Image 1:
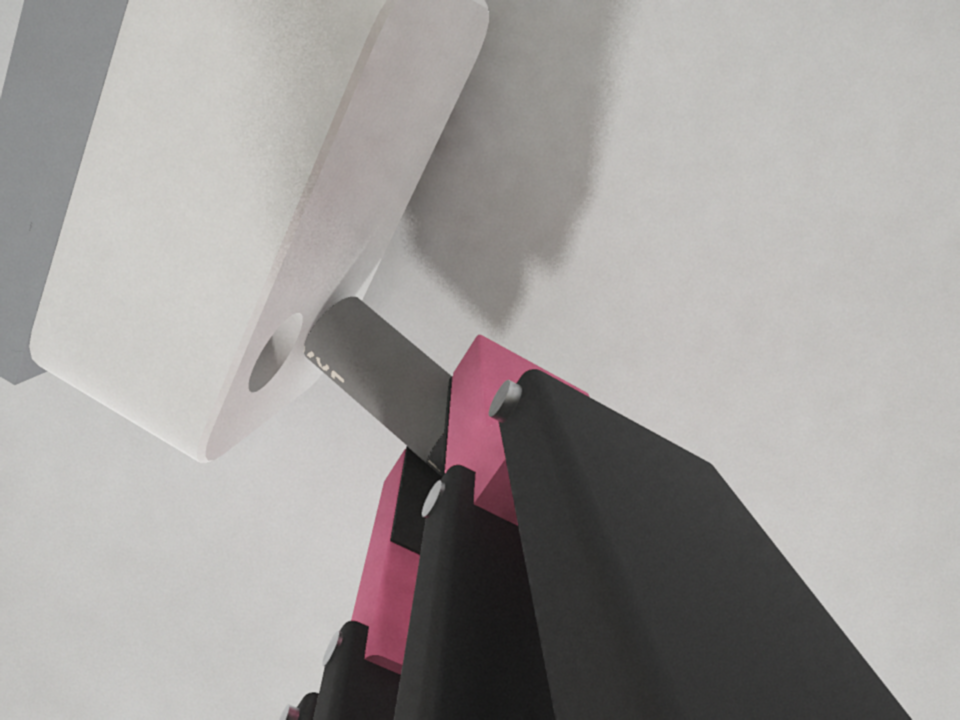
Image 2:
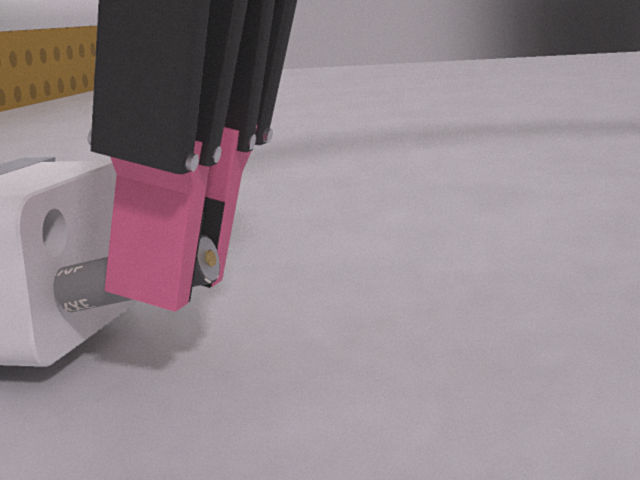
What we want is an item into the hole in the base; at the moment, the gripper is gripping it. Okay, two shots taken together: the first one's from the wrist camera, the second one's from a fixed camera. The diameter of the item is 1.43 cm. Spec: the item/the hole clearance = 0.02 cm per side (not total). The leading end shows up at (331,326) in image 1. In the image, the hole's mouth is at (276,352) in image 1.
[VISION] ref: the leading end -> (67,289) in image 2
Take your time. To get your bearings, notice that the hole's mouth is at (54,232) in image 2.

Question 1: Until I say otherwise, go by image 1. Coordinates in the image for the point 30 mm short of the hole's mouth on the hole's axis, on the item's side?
(437,448)

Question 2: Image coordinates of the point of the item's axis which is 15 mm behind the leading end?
(392,378)

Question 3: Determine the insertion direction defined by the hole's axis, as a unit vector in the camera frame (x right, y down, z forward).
[-0.86, -0.51, 0.04]

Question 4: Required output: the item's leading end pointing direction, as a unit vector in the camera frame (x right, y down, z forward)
[-0.75, -0.62, 0.22]

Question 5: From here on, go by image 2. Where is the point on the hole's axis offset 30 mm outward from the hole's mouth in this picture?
(146,232)

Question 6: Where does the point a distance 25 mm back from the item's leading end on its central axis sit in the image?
(135,274)

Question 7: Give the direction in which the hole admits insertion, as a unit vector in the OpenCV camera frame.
[-0.97, 0.00, 0.24]

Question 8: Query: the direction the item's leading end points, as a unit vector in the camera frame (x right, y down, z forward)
[-0.91, 0.20, 0.36]

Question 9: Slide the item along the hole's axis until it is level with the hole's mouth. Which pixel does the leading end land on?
(62,289)

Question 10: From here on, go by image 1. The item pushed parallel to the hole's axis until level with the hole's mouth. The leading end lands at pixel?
(323,322)

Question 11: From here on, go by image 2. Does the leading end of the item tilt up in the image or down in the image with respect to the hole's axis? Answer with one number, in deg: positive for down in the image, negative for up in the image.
+11

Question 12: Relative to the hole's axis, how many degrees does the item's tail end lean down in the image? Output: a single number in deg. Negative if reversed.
-11

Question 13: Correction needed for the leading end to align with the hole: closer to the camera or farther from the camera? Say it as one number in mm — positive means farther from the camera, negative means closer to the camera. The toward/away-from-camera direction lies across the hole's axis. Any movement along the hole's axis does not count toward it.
-5.1

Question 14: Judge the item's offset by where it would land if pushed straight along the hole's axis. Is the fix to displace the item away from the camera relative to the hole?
No

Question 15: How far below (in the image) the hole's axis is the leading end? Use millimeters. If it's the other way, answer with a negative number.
+17.5

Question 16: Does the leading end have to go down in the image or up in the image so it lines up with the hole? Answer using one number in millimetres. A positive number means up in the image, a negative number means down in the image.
+17.5

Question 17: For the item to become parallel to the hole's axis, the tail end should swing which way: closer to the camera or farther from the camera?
farther

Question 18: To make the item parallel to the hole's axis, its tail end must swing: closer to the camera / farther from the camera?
farther

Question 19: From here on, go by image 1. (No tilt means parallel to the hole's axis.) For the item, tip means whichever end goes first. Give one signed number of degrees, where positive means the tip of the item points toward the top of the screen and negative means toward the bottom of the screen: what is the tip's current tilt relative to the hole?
10

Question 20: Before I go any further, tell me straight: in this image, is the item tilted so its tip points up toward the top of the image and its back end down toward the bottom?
Yes
